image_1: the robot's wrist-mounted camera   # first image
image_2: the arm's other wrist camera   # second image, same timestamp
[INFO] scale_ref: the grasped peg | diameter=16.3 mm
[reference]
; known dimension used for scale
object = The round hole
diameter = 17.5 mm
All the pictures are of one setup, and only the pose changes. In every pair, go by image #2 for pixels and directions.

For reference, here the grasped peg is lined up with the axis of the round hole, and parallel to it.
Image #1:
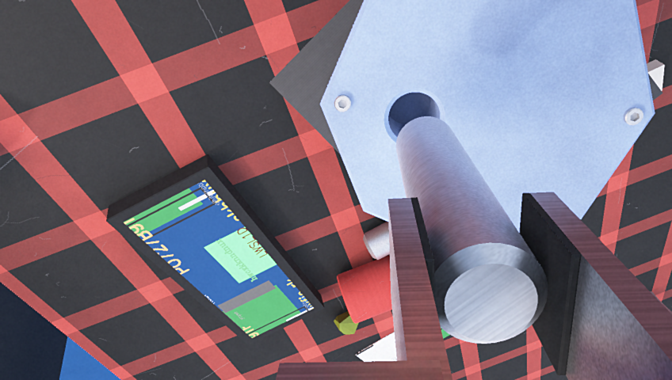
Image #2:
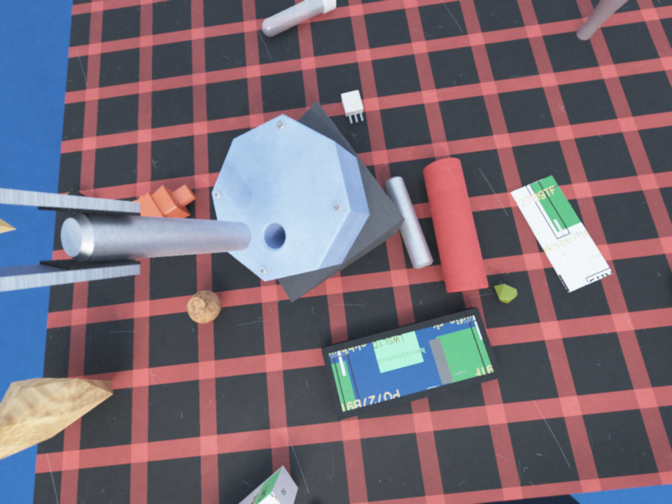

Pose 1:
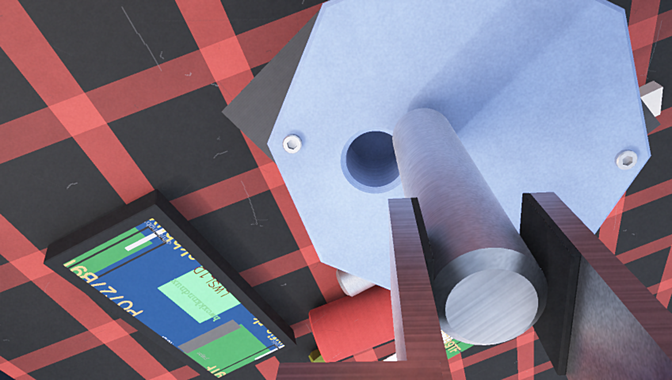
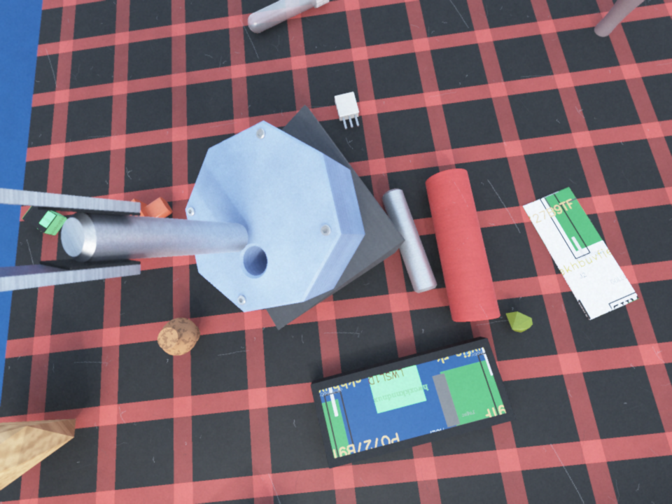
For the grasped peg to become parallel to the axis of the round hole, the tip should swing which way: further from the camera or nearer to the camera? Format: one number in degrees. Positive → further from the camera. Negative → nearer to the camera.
-2.4

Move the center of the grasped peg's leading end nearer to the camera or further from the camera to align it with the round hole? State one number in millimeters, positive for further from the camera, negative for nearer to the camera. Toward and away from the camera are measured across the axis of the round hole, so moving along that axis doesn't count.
-6.3

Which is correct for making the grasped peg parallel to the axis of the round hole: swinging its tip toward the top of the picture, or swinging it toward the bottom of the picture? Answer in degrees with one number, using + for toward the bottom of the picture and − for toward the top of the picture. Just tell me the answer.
-0.5

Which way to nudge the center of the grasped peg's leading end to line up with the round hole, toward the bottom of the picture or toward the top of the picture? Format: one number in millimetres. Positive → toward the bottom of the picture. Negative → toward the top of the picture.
14.0
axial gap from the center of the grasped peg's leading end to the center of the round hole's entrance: 3.4 mm

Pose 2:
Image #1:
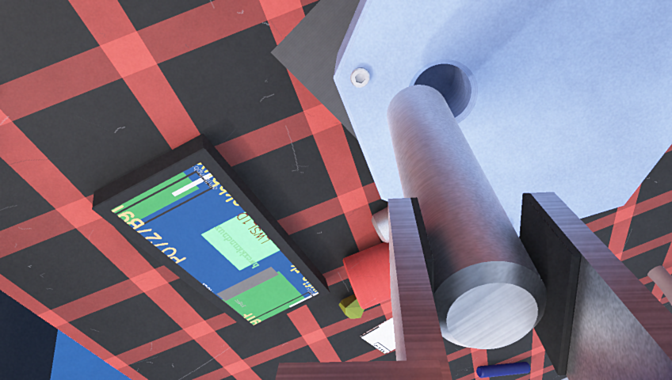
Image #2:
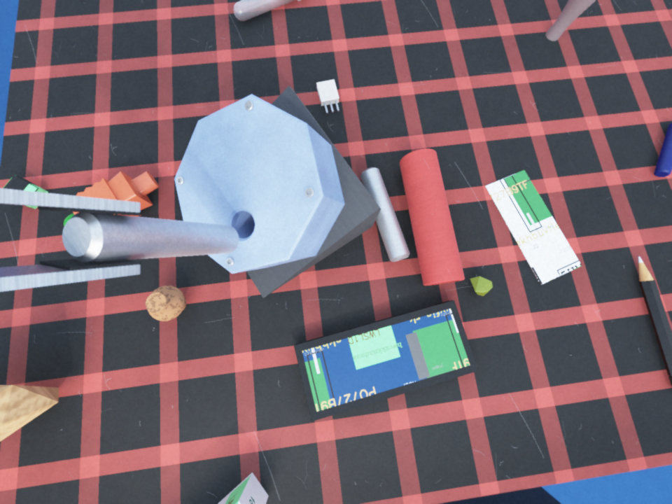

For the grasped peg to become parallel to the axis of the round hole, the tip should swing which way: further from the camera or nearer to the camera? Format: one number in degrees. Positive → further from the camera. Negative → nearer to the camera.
-4.8

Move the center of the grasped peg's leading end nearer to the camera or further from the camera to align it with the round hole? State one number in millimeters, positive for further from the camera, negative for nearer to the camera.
0.6

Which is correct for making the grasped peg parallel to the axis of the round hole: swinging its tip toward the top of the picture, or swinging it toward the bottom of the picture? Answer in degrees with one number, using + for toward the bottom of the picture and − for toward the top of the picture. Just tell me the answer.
-0.9

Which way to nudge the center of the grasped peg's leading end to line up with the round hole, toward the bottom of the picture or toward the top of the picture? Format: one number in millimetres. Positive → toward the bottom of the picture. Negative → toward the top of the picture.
-9.1
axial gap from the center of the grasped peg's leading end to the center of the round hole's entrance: 12.1 mm

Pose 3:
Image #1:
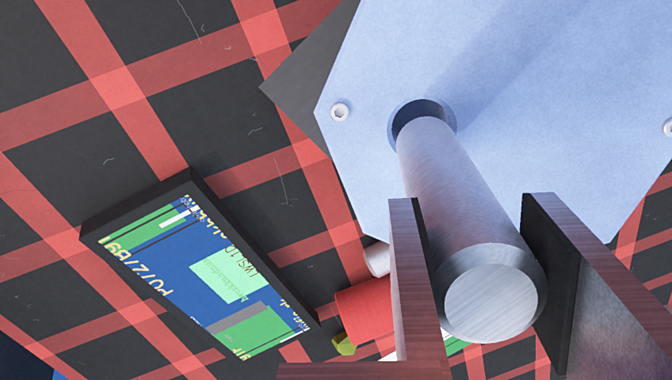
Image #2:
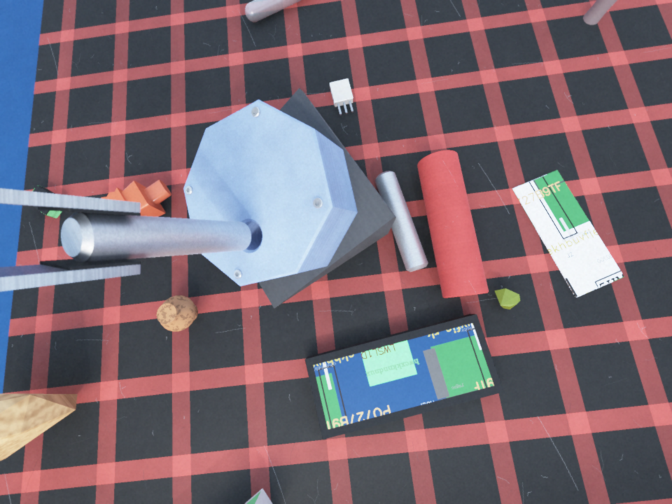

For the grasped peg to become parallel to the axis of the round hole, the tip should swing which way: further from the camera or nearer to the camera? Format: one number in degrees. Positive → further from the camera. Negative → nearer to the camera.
0.0

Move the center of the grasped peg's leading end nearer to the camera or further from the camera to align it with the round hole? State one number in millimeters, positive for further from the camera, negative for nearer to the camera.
1.9

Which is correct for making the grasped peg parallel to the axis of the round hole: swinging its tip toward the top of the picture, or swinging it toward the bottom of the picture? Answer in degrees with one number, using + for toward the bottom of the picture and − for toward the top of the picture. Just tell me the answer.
0.0

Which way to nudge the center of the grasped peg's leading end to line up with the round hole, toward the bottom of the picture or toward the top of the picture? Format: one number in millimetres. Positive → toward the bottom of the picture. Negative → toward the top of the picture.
-0.2
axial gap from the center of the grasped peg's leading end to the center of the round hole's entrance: 7.9 mm
